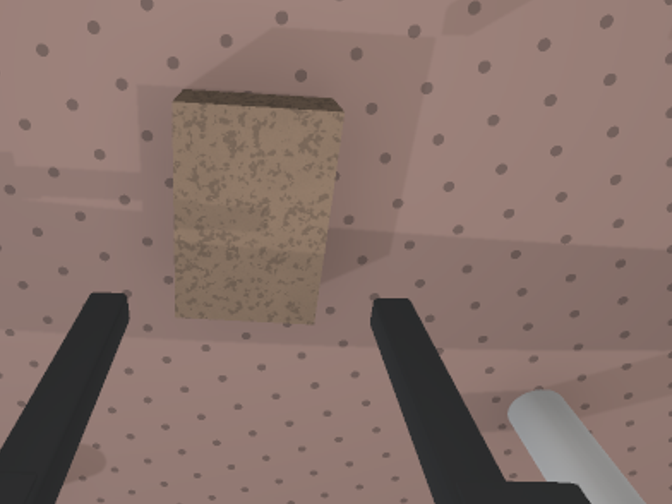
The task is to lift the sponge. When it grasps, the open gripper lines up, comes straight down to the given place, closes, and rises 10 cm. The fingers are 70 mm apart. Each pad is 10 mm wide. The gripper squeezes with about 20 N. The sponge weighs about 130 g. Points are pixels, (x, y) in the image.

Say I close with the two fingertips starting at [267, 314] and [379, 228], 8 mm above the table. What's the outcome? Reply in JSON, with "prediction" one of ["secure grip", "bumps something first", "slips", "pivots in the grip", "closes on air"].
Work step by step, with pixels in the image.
Way in: clear.
The fingers overlap it by 19 mm from their tips.
They meet a corner or a slope.
That's too steep for friction to hold.
Answer: {"prediction": "slips"}
